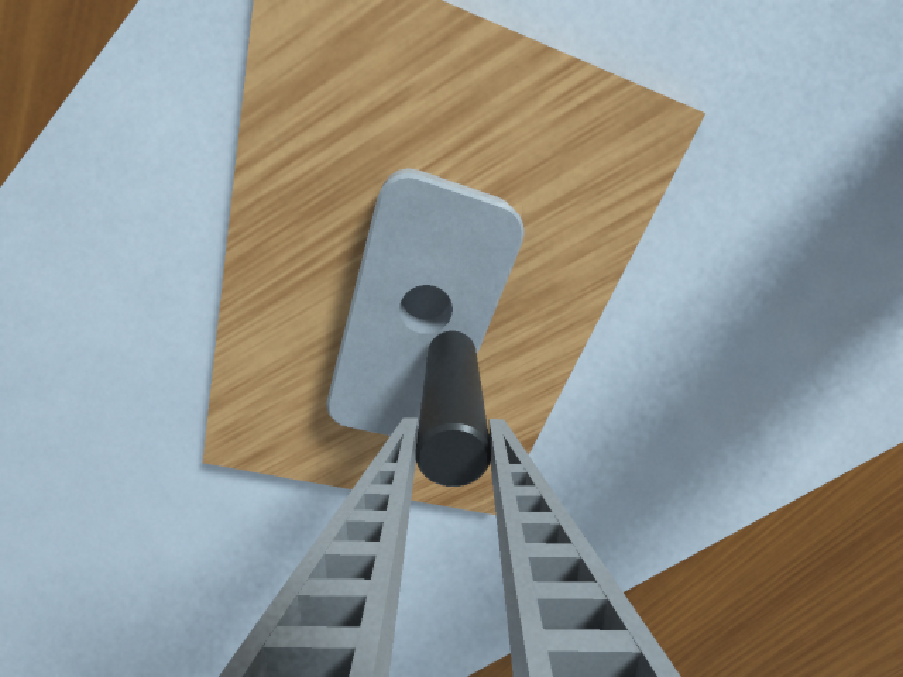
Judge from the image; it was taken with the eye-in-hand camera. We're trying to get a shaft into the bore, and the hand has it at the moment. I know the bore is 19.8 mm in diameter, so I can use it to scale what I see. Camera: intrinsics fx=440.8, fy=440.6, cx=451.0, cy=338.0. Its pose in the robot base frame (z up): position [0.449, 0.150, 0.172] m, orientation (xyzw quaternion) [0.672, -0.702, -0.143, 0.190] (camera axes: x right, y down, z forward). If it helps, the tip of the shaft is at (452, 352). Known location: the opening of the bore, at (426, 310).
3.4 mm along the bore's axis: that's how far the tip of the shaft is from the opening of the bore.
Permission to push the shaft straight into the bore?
No. Swing the shaft's tail end 3° right and 7° farther from the camera, pivoting on its tip. Shift the shaft 7.9 mm left and 17.4 mm closer to the camera. Then push it straight in.

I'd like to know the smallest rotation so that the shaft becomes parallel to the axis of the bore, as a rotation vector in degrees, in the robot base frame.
[4, -7, 0]

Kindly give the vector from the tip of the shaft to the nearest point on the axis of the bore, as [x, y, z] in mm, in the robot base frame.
[16.8, 9.0, 0.0]

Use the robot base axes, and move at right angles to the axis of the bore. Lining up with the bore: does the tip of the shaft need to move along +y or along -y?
+y

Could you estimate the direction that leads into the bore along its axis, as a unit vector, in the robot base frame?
[0.00, 0.00, -1.00]

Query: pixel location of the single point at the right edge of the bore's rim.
(452, 307)

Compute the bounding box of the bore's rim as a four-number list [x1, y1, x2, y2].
[399, 285, 452, 333]

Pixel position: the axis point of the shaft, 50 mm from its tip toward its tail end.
(452, 421)

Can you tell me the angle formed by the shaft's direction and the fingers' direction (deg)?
1°

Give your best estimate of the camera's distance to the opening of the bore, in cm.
16.5 cm

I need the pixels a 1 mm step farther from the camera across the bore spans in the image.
2.5

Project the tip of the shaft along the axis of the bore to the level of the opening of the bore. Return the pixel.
(451, 348)

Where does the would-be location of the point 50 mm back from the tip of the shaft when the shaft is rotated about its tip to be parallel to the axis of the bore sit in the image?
(465, 438)
